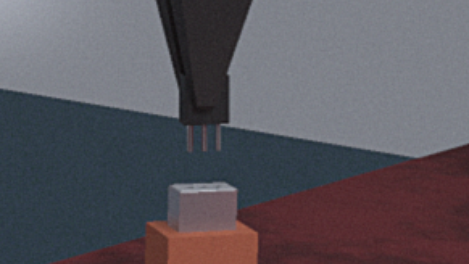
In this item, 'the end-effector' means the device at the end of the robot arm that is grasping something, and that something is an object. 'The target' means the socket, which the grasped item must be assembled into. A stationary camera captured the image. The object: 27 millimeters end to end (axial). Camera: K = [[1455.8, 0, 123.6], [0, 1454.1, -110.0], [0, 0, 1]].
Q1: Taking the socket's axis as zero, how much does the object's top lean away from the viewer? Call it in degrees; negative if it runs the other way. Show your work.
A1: If it were straight, the object would be seen about 79° from end-on
It's seen about 77° from end-on
Its top leans 79 - 77 = 2° toward the viewer, so its tip points away from the viewer
Answer: -2

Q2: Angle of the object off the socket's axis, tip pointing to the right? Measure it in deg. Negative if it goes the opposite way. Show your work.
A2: Tip at (204, 150)
10 mm back along its center line: (204, 121)
If it were straight, that would be at (205, 121)
The difference has a component of 0.8 px to the left
At about 2.91 px/mm, that's 0.8 / 2.91 = 0.3 mm
Its top leans asin(0.3 / 10) = 2° that way, so its tip points to the right
Answer: 2

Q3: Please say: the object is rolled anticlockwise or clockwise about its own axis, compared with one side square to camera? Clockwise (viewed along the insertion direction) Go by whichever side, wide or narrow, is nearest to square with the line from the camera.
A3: anticlockwise

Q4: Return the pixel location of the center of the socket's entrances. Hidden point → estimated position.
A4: (203, 186)

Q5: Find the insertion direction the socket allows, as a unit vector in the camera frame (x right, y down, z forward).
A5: [-0.03, 1.00, 0.02]

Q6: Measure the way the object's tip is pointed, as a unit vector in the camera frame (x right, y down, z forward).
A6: [0.00, 1.00, 0.05]

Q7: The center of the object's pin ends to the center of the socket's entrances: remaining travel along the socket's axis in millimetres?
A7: 10.4 mm

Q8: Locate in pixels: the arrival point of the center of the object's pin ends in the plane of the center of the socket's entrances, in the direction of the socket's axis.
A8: (203, 180)
